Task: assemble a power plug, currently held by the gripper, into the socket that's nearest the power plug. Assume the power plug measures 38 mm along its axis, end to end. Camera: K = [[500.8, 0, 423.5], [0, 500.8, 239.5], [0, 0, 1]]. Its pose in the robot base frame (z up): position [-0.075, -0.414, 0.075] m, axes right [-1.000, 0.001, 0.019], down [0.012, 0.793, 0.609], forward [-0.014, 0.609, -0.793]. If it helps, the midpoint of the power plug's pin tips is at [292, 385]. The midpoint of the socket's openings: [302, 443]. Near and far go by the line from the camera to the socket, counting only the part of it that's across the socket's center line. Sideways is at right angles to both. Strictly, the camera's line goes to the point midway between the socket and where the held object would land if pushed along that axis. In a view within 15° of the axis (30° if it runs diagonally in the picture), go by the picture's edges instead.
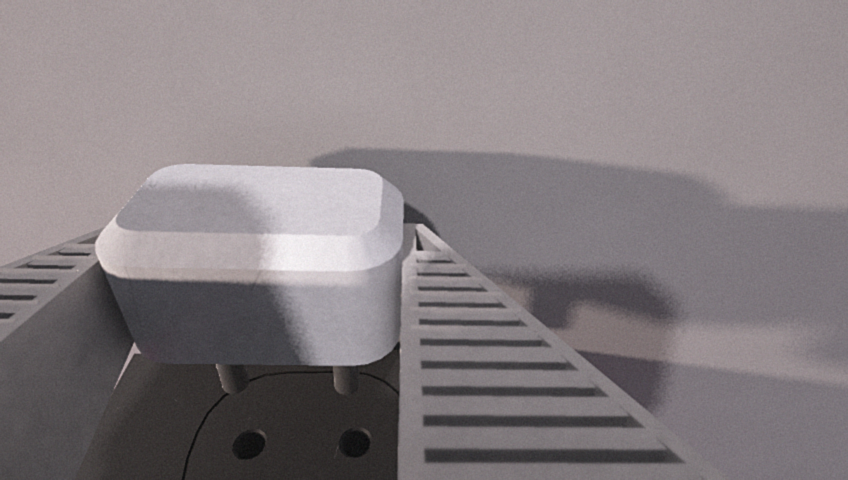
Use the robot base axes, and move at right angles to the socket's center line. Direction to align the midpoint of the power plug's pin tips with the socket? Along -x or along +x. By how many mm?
-x, 1 mm
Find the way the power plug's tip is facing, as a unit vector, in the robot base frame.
[0.05, 1.00, 0.02]
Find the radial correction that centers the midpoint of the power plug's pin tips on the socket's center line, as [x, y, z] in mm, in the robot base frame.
[-0.9, 0.0, 4.3]
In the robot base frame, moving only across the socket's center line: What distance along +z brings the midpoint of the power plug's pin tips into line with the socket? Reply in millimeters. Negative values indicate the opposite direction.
+4
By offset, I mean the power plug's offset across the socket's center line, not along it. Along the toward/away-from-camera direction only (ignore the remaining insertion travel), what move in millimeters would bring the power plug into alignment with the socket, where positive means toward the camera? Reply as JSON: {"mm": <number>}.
{"mm": 4}
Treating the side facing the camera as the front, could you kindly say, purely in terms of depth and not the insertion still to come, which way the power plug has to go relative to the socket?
Toward the front
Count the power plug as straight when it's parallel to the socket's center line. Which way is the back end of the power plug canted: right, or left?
It's canted right.
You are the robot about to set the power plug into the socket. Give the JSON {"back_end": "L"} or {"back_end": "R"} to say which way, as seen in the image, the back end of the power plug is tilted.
{"back_end": "R"}
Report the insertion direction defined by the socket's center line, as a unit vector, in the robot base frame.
[0.00, 1.00, 0.00]
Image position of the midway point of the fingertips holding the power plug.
[282, 245]
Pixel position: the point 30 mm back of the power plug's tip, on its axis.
[268, 247]
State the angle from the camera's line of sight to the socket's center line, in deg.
33°
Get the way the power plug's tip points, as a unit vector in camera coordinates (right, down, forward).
[-0.04, 0.81, 0.59]
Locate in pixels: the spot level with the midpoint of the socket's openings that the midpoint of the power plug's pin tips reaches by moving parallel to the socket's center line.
[301, 422]
